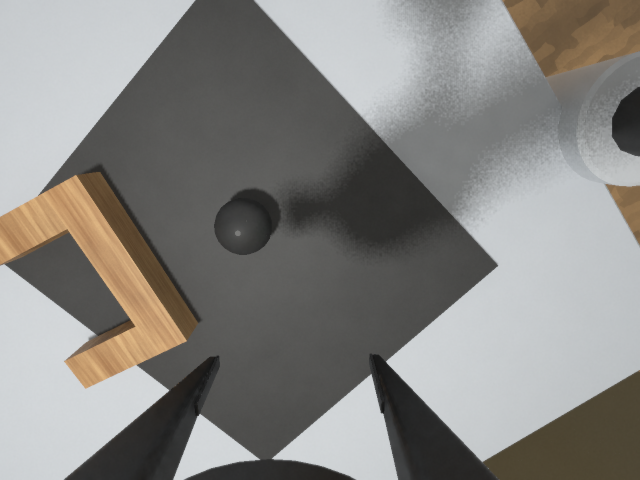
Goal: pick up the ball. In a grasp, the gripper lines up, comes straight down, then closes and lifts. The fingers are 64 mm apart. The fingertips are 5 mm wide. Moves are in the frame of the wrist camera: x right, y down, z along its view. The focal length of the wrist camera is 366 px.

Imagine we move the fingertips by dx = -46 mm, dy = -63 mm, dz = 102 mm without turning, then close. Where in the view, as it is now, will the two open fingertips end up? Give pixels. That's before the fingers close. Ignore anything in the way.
(194, 224) and (284, 223)

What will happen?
It's held firmly, and lifts cleanly.

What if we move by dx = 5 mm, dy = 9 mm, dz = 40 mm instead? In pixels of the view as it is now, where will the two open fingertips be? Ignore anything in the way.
(250, 352) and (368, 350)

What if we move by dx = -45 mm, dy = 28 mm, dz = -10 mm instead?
(100, 440) and (260, 437)

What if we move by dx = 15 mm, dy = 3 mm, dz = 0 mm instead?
(254, 366) and (403, 364)

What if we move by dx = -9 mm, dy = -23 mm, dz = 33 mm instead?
(220, 294) and (343, 292)
